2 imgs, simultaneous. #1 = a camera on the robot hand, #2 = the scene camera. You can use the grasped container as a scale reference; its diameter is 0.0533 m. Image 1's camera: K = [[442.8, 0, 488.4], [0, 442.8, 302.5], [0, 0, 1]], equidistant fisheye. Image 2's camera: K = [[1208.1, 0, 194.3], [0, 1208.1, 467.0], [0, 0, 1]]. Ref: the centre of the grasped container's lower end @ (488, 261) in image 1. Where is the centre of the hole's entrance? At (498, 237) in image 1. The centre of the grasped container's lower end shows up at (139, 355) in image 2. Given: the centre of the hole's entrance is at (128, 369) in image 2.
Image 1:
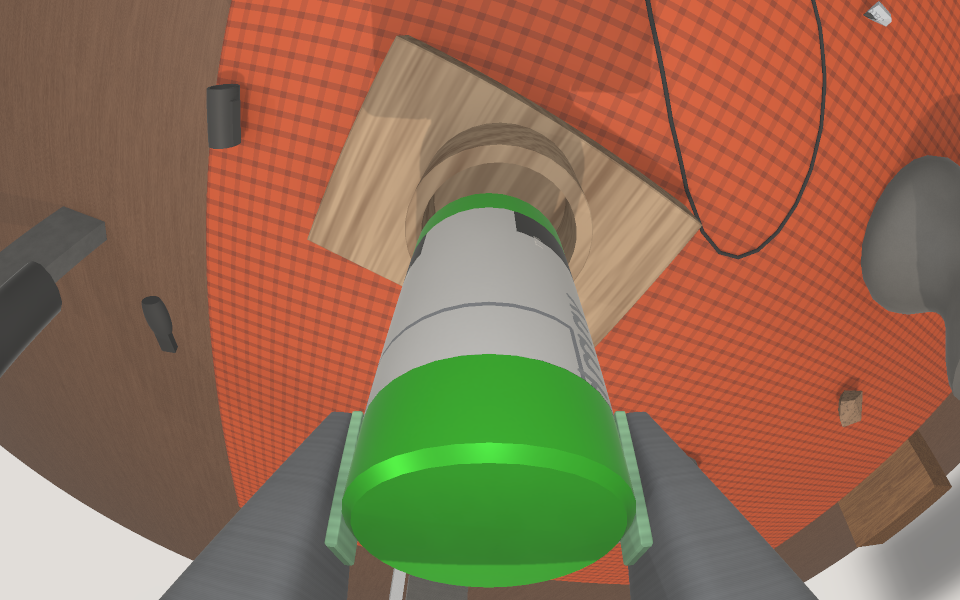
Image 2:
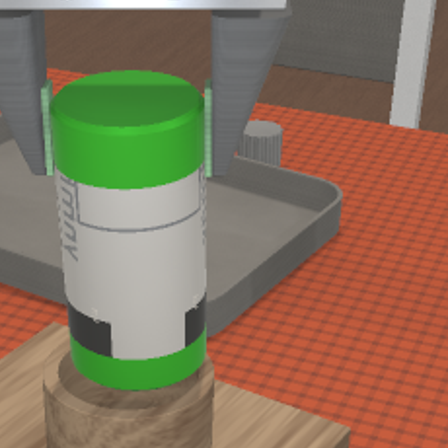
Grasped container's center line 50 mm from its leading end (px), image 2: (133, 242)
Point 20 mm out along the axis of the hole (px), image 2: (128, 325)

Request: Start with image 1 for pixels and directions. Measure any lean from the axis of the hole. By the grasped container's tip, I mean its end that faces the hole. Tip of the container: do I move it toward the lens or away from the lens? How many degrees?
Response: Toward the lens, 2°

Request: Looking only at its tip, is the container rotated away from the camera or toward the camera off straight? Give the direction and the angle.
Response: Away from the camera, 2°
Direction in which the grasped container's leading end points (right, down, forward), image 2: [0.01, 0.78, 0.63]

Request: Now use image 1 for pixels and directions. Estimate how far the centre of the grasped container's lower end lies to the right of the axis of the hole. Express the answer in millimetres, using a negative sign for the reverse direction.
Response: -3

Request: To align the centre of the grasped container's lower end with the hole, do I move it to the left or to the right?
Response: Right
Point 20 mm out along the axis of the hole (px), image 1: (497, 265)

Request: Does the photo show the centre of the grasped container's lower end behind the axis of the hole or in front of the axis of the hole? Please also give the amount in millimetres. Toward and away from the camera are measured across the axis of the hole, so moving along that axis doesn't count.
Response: Behind, 9 mm

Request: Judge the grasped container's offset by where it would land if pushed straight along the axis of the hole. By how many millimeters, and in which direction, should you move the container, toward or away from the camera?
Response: 9 mm toward the camera
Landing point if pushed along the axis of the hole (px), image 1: (488, 259)
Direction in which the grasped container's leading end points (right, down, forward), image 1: [0.00, -0.54, 0.84]

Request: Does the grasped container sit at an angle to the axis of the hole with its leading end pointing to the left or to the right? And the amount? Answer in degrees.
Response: Left, 2°

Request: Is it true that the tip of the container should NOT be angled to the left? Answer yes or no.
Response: yes
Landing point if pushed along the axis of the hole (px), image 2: (139, 357)
